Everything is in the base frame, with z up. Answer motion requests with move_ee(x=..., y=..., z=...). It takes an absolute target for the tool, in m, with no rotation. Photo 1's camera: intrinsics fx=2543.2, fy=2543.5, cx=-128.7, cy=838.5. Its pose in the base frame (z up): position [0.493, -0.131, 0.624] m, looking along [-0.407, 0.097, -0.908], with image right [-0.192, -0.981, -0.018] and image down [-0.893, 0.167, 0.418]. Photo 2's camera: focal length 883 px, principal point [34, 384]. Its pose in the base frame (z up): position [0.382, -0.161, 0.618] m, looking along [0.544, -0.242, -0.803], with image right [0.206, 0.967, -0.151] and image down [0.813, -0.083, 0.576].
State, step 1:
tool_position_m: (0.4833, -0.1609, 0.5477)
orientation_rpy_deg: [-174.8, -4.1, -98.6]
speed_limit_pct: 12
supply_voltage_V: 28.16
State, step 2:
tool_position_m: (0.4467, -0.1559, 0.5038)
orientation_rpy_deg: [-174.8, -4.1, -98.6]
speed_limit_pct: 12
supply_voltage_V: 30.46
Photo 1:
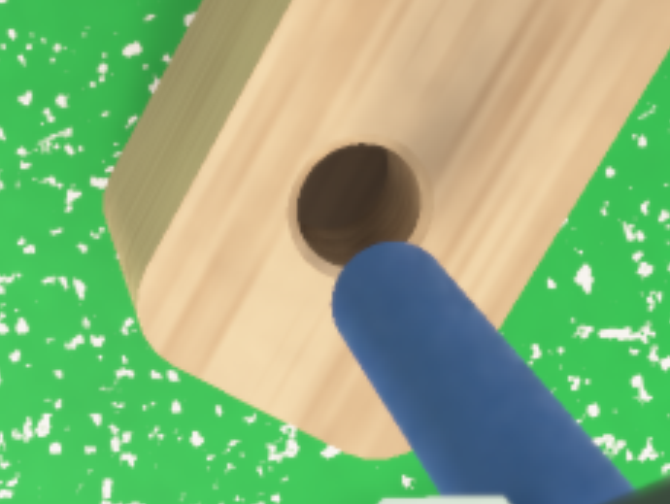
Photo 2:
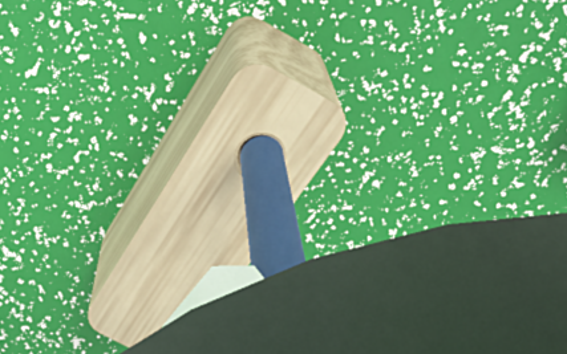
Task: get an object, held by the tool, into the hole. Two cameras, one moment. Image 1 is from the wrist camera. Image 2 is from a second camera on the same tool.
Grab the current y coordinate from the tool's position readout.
-0.1559 m
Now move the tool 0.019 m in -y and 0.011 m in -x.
move_ee(x=0.4357, y=-0.1749, z=0.5038)
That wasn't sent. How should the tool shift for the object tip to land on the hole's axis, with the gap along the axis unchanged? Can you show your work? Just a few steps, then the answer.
Now at (0.4467, -0.1559, 0.5038)
Move by (0.0043, -0.0001, 0.0000)
x: 0.4467 + 0.0043 = 0.4510
y: -0.1559 - 0.0001 = -0.1560
z: 0.5038 + 0.0000 = 0.5038
Answer: move_ee(x=0.4510, y=-0.1560, z=0.5038)
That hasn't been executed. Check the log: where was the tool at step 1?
(0.4833, -0.1609, 0.5477)
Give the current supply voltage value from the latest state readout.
30.46 V
